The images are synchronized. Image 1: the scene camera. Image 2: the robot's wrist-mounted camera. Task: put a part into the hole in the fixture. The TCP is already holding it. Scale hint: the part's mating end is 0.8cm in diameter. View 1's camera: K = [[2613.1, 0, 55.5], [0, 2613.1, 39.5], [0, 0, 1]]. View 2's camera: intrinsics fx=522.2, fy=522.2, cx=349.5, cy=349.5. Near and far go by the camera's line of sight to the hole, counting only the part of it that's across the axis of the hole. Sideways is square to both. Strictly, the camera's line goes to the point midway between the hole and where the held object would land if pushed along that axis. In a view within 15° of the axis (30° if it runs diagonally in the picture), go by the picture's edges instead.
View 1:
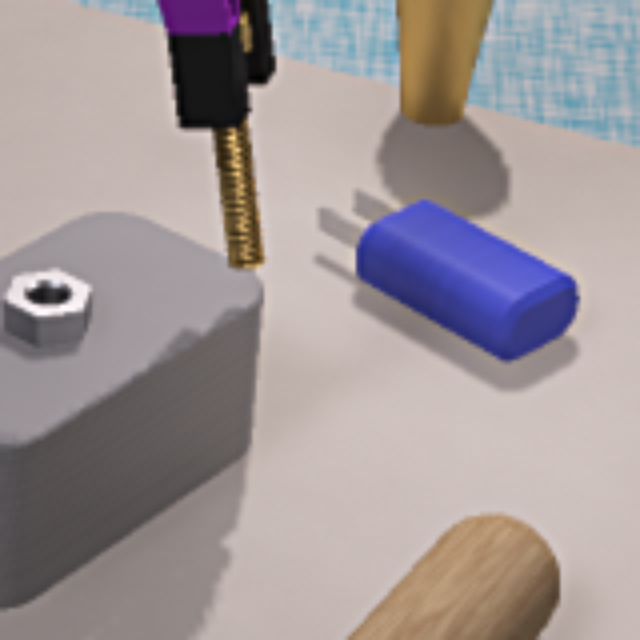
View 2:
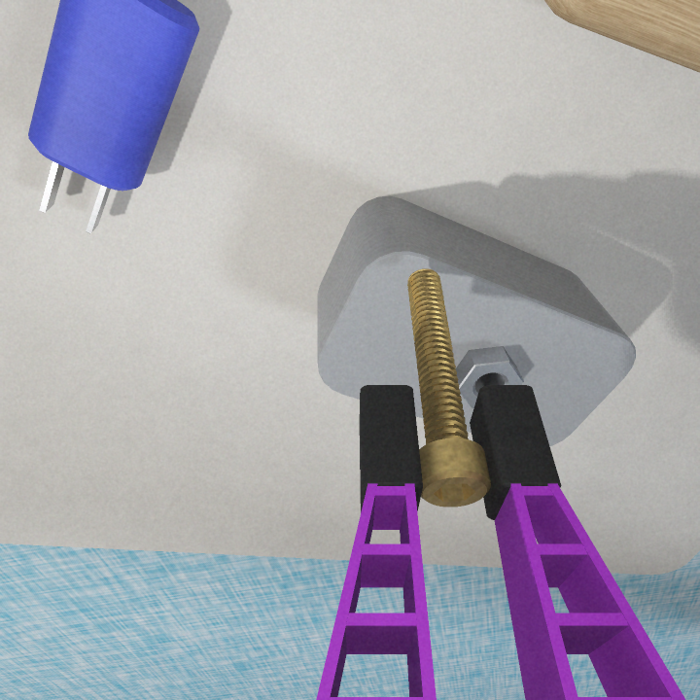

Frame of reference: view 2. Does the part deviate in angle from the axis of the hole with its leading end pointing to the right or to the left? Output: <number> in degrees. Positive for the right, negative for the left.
7
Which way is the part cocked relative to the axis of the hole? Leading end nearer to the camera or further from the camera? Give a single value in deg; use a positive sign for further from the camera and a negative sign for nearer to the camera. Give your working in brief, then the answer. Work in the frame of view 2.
If it were straight, the part would be seen about 31° from end-on
It's seen about 41° from end-on
Its tail end leans 41 - 31 = 10° further from the camera, so its leading end points nearer to the camera
=> -10
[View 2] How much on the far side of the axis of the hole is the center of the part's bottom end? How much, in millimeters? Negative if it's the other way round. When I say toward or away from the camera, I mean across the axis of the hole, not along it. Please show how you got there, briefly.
View 2: leading end at [423, 280], hole at [490, 386]
View 1: leading end at [246, 263], hole at [48, 292]
Let g be the gap along the axis, d the offset away from view 2's camera, and s the offset to the right in view 2
s ≈ -6.3 mm
In view 2 it looks -29.1 mm out along the axis: 0.7 g + 0.72 d + 0.02 s = -29.1
In view 1 it looks 41.2 mm across the axis (right is positive): -0.99 d + 0.12 s = 41.2
Solving: g = 2.2 mm, d = -42.4 mm
=> -42.4
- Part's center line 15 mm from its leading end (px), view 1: [238, 197]
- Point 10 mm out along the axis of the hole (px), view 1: [49, 251]
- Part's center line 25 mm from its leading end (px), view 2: [435, 358]
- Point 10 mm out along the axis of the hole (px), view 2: [500, 410]
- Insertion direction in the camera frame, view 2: [-0.05, -0.59, 0.80]
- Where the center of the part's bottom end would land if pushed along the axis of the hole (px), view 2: [422, 276]
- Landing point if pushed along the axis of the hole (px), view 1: [246, 271]
